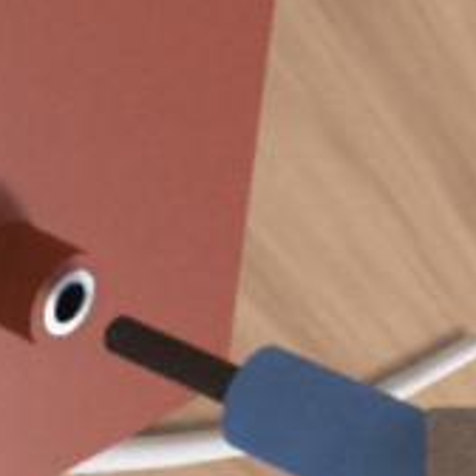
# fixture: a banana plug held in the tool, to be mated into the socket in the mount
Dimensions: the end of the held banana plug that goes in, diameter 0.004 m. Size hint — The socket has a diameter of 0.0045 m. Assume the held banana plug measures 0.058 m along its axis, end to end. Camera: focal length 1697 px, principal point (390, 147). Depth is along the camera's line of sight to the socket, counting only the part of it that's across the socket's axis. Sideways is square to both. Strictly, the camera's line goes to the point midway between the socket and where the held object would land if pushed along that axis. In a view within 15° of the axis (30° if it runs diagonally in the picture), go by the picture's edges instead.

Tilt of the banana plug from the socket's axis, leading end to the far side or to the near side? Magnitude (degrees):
Far side, 1°

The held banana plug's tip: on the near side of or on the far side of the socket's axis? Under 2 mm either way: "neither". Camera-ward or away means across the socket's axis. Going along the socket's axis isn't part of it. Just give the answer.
Far side

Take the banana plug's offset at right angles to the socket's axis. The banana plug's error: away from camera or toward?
Away from the camera.

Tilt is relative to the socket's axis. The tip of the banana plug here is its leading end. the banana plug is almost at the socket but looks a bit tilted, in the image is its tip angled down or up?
its tip is angled down.

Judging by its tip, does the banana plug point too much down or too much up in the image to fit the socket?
down

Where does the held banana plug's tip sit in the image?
(113, 331)

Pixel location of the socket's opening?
(69, 302)

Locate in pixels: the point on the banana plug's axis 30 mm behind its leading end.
(359, 443)

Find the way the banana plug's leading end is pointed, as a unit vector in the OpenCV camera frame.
[-0.83, -0.29, 0.48]

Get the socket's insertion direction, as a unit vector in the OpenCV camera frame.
[-0.82, -0.33, 0.47]

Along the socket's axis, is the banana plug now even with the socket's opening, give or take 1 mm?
No

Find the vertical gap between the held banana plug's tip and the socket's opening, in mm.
3.5 mm

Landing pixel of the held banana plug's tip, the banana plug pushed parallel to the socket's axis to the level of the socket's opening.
(87, 318)

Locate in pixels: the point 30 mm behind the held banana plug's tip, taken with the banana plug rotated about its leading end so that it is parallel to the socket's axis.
(356, 457)
